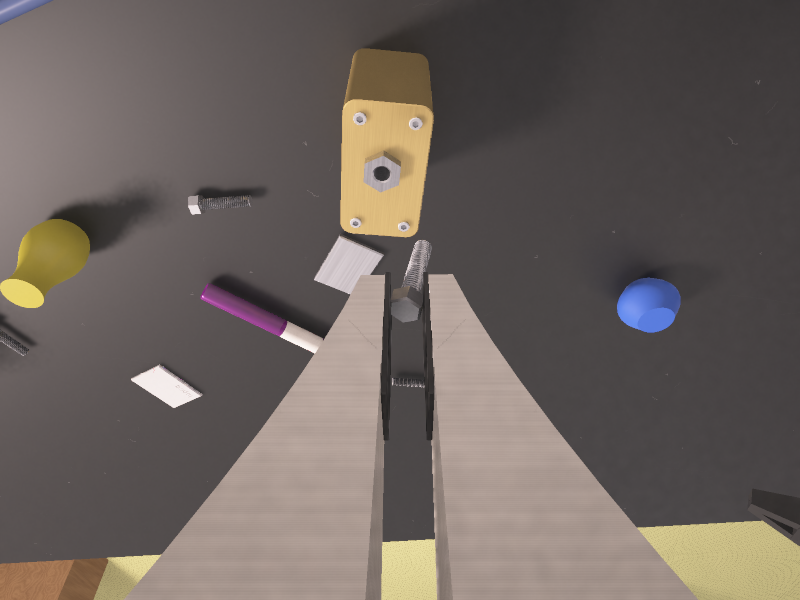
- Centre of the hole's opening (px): (381, 174)
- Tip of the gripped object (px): (423, 246)
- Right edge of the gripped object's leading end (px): (431, 247)
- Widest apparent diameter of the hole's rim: 16 px
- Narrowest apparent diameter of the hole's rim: 14 px
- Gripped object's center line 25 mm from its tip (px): (405, 307)
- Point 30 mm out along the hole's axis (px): (378, 228)
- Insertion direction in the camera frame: [0.00, -0.68, 0.73]
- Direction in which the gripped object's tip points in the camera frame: [0.20, -0.67, 0.72]
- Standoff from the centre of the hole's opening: 34.7 mm
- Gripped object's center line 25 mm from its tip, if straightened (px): (426, 308)
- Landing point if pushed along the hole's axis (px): (420, 181)
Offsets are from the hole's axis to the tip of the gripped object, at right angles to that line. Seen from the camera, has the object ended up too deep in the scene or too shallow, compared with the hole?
Too deep
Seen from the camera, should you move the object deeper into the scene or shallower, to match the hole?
Shallower
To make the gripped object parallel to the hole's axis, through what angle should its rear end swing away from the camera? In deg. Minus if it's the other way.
0
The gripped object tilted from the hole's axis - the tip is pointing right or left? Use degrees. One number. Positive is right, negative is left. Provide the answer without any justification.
12
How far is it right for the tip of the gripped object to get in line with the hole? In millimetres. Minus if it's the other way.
-12.5
